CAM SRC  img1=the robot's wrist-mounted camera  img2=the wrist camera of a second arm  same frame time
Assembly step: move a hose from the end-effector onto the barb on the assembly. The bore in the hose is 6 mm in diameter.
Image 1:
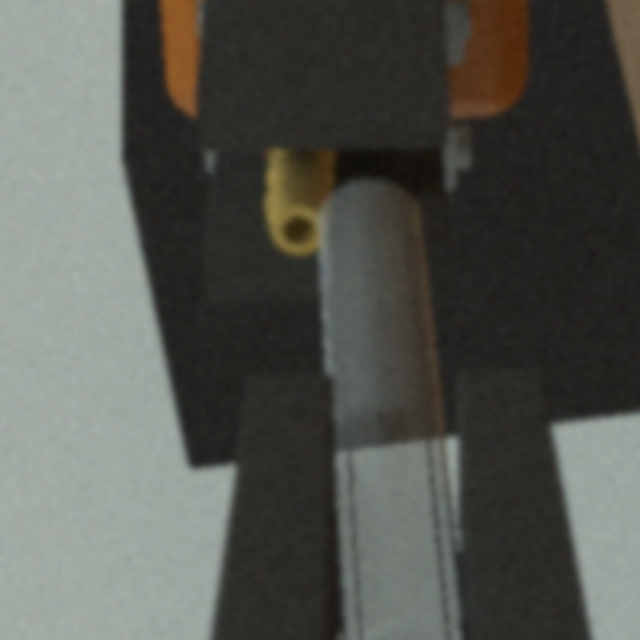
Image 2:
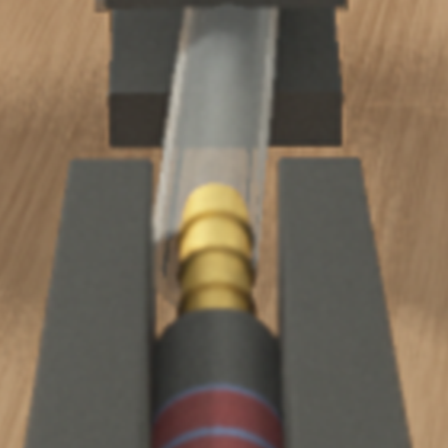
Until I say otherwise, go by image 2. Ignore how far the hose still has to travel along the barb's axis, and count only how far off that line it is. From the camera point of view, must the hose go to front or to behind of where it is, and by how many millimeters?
To front, 5.8 mm
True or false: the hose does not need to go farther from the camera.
True
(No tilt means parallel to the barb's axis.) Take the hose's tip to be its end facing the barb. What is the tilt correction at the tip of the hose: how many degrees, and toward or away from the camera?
2° away from the camera
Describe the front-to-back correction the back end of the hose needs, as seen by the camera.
Leaning toward the camera
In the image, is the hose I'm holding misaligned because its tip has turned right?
No
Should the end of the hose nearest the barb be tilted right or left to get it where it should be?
right
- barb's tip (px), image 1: (298, 230)
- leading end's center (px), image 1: (369, 220)
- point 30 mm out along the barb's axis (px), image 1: (290, 438)
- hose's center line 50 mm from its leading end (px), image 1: (404, 634)
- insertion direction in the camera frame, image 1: [-0.03, -0.56, 0.83]
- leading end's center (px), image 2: (202, 270)
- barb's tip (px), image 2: (215, 209)
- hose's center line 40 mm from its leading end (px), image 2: (230, 23)
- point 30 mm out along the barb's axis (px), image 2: (213, 6)
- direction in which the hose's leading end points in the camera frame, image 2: [-0.04, 0.53, -0.85]
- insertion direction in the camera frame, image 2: [0.02, 0.56, -0.83]
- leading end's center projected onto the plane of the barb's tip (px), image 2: (202, 273)
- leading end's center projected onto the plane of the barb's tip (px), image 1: (369, 218)
